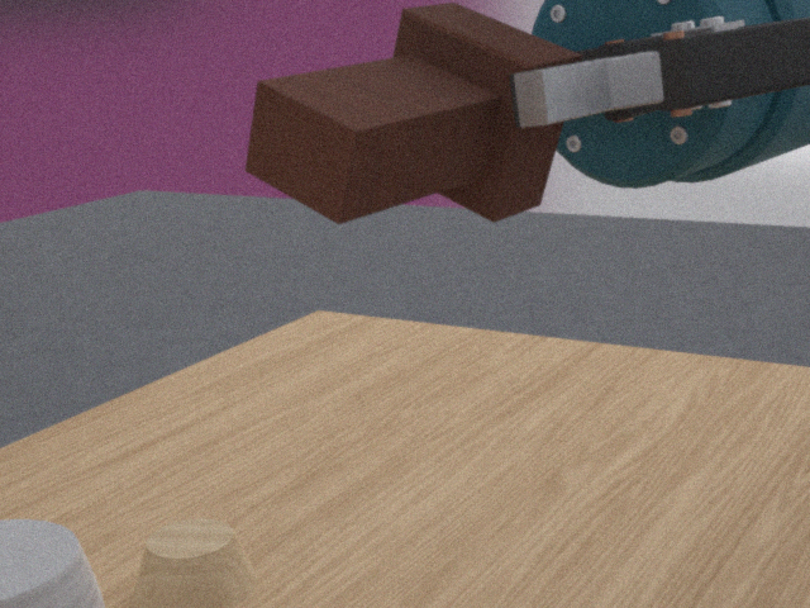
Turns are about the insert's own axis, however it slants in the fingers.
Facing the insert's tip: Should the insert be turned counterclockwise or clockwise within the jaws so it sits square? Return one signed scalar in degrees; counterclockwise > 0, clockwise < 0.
26.6
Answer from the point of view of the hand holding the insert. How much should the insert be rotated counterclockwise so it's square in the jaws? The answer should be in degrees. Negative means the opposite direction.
-26.6
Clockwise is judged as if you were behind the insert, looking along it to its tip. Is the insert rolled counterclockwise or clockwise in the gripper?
counterclockwise
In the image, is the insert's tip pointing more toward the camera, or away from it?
toward
